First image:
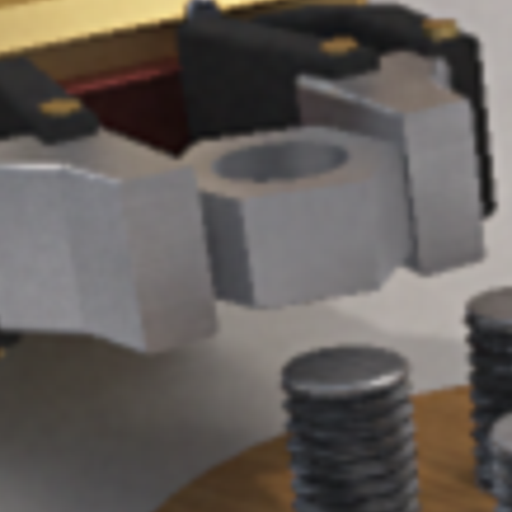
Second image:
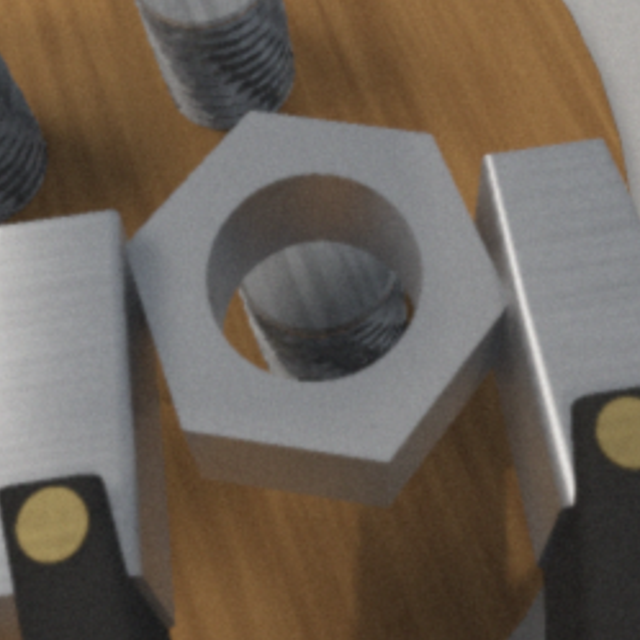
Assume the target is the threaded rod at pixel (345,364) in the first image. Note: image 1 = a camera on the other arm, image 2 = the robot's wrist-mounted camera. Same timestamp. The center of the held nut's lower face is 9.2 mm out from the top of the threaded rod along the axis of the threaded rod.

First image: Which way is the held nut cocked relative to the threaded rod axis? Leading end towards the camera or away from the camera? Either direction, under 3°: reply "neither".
neither
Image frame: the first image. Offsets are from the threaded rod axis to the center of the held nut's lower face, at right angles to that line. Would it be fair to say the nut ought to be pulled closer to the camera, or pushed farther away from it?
pulled
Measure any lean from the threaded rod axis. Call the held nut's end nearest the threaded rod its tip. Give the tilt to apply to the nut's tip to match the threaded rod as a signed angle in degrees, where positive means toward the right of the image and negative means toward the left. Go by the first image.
-3°
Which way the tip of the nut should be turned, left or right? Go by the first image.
It should be turned to the left.
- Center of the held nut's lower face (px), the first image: (295, 269)
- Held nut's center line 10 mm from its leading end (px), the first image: (284, 190)
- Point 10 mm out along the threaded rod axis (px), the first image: (338, 284)
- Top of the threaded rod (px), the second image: (316, 252)
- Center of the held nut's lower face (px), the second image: (320, 334)
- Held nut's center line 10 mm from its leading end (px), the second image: (315, 290)
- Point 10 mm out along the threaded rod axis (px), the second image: (306, 209)
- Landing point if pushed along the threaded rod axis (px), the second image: (329, 369)
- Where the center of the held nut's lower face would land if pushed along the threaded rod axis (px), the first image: (301, 341)
